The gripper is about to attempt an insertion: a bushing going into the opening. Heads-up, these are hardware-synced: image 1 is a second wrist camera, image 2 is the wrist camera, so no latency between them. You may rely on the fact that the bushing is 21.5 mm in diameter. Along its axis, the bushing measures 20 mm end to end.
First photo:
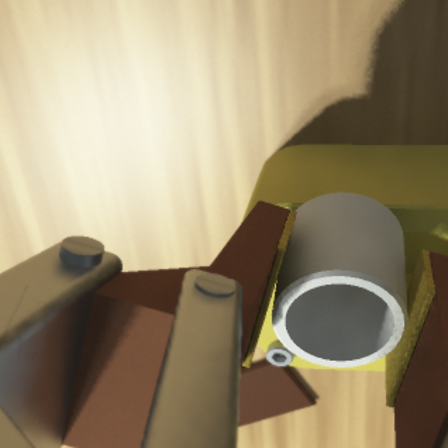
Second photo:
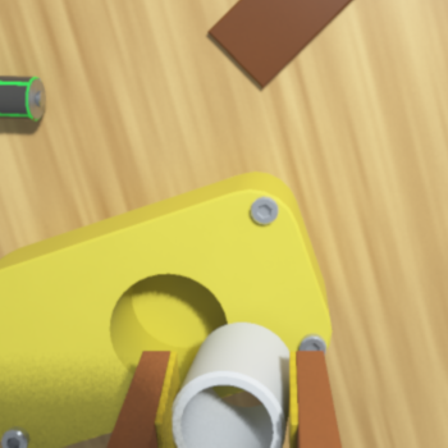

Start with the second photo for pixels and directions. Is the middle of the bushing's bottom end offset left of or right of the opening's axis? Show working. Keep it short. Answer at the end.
Leading end at (244, 369), opening at (169, 331)
Gap along the axis ≈ 2.4 mm
Pushed straight in, it lands at (245, 364)
Its miss has a component of 82.7 px right
Scale that way ≈ 4.57 px/mm
Offset = 82.7 / 4.57 = 18.1 mm
=> right
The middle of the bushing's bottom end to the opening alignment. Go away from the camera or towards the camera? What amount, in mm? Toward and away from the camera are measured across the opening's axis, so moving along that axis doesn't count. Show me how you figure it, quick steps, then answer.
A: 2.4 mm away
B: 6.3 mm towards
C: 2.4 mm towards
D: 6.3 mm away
The second photo: leading end at (244, 369), opening at (169, 331)
The first photo: leading end at (343, 240), opening at (418, 285)
Let g be the gap along the axis, d the offset away from the second photo's camera, and s the offset to the right in the second photo
s ≈ 18.1 mm
In the second photo it looks 1.0 mm out along the axis: 0.47 g + 0.88 d - 0.12 s = 1.0
In the first photo it looks -7.4 mm out along the axis: 0.67 g - 0.62 d - 0.41 s = -7.4
Solving: g = 2.3 mm, d = 2.4 mm
=> C
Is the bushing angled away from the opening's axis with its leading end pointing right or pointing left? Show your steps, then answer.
Leading end at (244, 369)
20 mm back along its center line: (227, 427)
If it were straight, that would be at (235, 427)
The difference has a component of 8.1 px left
At about 5.49 px/mm, that's 8.1 / 5.49 = 1.5 mm
Its back end leans asin(1.5 / 20) = 4° that way, so its leading end points right
=> right
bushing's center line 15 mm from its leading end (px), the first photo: (340, 300)
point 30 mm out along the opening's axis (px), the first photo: (414, 416)
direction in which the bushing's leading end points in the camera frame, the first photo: [0.00, -0.58, 0.82]
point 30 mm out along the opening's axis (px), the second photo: (132, 412)
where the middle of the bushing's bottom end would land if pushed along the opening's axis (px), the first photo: (345, 232)
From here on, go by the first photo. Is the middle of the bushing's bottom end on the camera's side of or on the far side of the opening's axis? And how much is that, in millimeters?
11.0 mm to the camera's side
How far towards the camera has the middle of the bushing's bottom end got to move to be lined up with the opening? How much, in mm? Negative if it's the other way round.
-11.0
